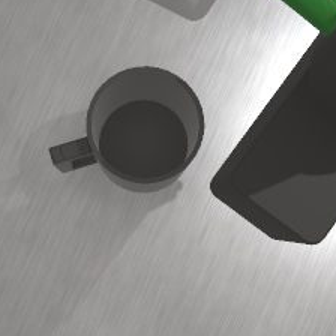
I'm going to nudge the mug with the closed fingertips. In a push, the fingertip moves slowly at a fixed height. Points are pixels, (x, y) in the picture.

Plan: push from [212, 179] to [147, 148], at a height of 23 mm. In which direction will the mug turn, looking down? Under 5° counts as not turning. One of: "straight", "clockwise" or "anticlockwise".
straight
